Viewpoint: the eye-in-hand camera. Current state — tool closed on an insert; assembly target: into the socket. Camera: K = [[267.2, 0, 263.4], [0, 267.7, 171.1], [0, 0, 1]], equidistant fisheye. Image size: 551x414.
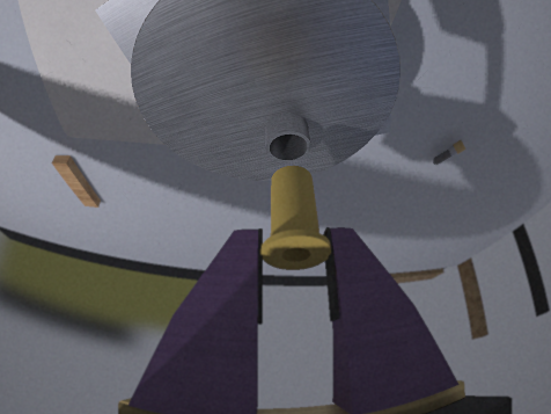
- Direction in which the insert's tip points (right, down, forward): [0.03, -0.68, 0.73]
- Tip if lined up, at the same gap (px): (291, 191)
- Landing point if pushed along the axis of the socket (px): (288, 136)
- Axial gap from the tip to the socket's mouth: 22.7 mm
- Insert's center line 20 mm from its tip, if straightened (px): (295, 231)
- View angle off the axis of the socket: 47.4 deg
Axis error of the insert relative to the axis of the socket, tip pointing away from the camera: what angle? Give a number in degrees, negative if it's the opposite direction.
9.5
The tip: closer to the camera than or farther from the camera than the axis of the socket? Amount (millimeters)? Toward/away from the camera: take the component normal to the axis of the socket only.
7.1 mm closer
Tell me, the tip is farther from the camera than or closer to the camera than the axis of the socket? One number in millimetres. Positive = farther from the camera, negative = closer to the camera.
-7.1
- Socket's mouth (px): (288, 147)
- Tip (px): (291, 181)
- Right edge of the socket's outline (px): (307, 146)
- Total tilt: 9.5 deg
